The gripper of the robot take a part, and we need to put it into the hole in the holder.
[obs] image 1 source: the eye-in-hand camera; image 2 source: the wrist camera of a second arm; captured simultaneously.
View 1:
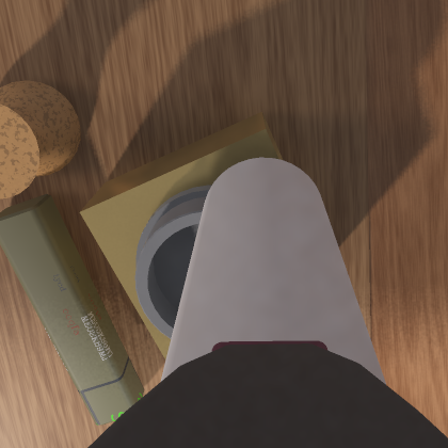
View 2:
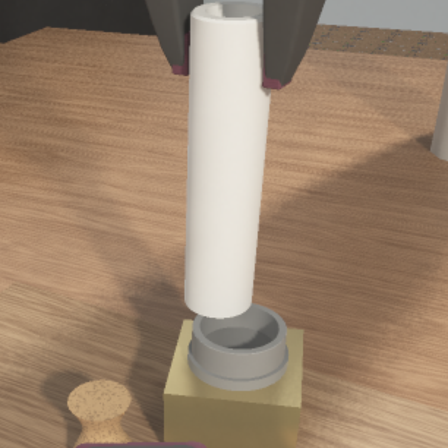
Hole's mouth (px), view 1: [212, 284]
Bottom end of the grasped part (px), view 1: [263, 217]
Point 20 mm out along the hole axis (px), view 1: [209, 315]
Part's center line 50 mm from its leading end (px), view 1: [267, 298]
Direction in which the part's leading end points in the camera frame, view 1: [-0.03, -0.39, 0.92]
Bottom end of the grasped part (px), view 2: [217, 298]
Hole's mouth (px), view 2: [239, 326]
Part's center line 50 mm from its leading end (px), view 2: [223, 207]
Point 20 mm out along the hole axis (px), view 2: [241, 290]
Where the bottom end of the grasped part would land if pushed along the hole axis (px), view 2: [217, 300]
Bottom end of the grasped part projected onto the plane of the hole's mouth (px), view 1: [263, 216]
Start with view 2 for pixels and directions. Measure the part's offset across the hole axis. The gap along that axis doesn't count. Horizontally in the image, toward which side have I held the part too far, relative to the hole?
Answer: The left.
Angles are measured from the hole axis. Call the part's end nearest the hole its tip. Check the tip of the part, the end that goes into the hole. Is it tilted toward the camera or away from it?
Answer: Away from it
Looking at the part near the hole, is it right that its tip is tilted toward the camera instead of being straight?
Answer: No
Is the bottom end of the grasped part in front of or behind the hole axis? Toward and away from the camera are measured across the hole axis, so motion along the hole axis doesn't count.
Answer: Behind
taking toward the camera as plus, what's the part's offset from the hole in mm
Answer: -22.6 mm
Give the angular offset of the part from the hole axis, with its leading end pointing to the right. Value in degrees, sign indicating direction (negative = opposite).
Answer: -1
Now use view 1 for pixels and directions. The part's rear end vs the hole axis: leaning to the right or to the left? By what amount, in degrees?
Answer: Left, 1°
